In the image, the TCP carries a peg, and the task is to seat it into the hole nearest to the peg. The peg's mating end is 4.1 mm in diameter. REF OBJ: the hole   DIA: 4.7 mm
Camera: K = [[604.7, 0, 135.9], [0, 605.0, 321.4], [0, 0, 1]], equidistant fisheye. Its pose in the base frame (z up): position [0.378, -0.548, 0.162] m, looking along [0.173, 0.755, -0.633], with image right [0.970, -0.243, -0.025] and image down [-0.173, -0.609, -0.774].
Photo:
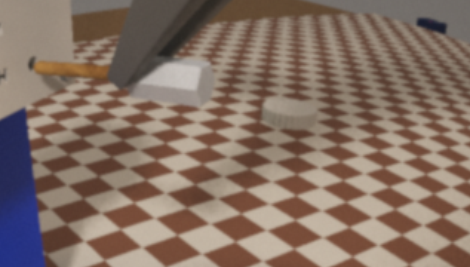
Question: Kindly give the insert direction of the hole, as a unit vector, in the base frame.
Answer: [-0.71, 0.70, 0.00]
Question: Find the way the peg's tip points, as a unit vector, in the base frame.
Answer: [-0.71, 0.70, -0.03]
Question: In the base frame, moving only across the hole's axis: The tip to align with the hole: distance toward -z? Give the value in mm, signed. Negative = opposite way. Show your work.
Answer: Move toward the bottom of the picture ≈ -1.0 mm, along [-0.22, -0.23, -0.95]
Move away from the viewer ≈ 1.7 mm, along [0.67, 0.67, -0.32]
z: -1.0 × -0.95 + 1.7 × -0.32 = 0.4 mm
Answer: -0.4
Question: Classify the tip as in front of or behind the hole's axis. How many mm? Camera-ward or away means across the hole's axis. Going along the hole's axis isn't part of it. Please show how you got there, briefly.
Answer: Tip at (35, 67), hole at (33, 64)
Gap along the axis ≈ 2.2 mm
Pushed straight in, it lands at (29, 66)
Its miss has a component of 3.6 px toward the viewer
Scale that way ≈ 2.13 px/mm
Offset = 3.6 / 2.13 = 1.7 mm
Answer: 1.7 mm in front
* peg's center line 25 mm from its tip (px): (106, 73)
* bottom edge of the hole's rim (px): (32, 71)
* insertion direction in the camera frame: [-0.86, -0.30, 0.41]
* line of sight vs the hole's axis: 51°
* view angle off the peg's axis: 51°
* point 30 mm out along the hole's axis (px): (119, 73)
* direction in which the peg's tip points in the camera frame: [-0.86, -0.28, 0.42]
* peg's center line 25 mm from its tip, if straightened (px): (106, 75)
